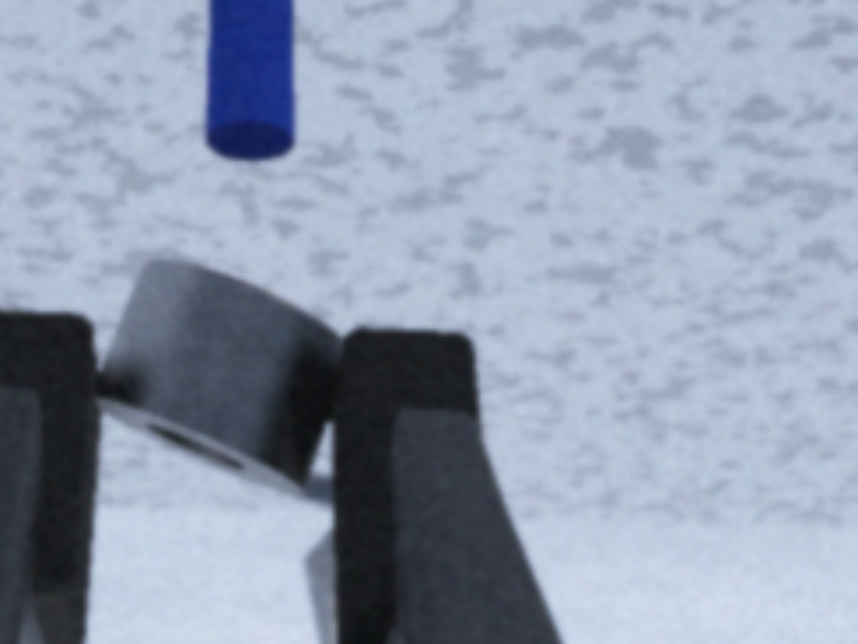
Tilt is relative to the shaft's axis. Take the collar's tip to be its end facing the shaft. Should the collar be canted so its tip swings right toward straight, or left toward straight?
Left
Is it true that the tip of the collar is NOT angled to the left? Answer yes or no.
yes
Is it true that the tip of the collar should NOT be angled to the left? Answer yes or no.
no
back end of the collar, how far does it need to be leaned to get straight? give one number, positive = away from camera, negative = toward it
-9°
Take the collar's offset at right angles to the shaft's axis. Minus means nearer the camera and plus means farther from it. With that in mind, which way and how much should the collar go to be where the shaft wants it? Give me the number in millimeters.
-6.6 mm
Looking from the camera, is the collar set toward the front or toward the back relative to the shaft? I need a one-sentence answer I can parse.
It is set toward the back.
